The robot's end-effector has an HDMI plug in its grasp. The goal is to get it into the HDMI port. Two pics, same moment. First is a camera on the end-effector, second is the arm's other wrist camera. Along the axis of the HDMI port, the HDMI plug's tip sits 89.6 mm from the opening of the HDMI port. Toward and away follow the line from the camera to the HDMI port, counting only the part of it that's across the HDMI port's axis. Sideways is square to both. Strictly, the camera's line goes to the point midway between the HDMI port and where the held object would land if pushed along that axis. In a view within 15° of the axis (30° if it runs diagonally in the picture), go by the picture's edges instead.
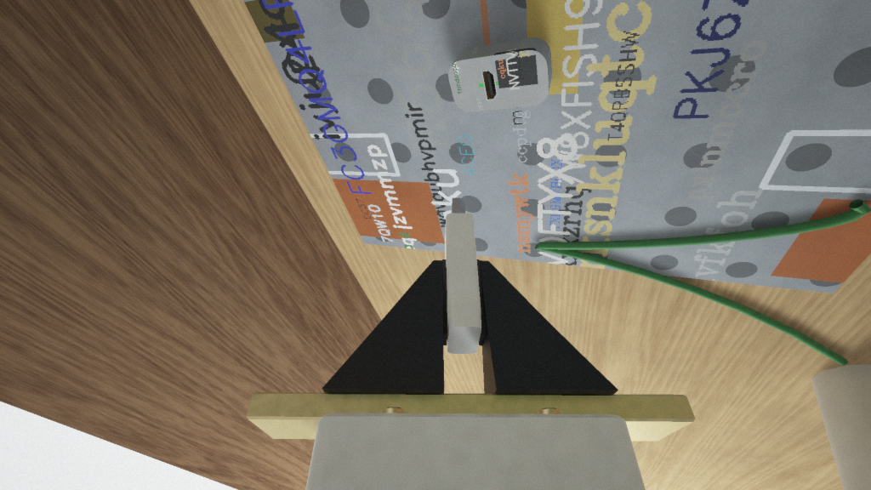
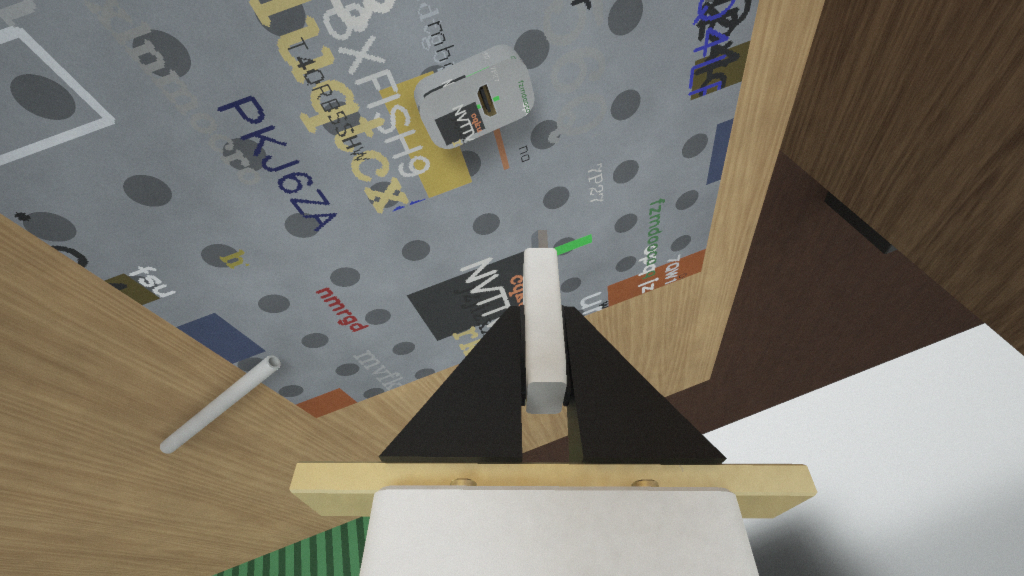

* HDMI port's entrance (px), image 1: (489, 85)
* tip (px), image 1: (457, 211)
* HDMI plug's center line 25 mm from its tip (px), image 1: (460, 267)
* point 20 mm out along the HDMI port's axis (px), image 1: (480, 106)
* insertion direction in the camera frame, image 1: [0.30, -0.74, 0.60]
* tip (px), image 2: (538, 246)
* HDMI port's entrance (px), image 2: (486, 101)
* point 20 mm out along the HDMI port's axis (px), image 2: (499, 125)
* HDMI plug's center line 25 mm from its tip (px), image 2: (541, 311)
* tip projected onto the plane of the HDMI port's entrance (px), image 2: (469, 103)
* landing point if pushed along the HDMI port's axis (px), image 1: (504, 88)
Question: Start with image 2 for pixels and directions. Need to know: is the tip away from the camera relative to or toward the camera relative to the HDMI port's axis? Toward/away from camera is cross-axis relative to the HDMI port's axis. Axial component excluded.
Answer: toward
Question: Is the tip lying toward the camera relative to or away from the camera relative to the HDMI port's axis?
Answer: toward
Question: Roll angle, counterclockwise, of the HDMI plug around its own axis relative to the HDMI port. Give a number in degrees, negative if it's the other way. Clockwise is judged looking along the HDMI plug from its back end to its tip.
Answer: -16
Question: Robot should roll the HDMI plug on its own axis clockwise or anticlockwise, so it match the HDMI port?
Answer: anticlockwise
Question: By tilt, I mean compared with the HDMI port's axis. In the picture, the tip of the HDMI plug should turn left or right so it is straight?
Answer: left
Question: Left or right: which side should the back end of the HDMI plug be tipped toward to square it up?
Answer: Right
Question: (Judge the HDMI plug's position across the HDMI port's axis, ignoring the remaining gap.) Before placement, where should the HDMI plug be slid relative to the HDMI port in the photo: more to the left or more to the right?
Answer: It should be slid more to the right.
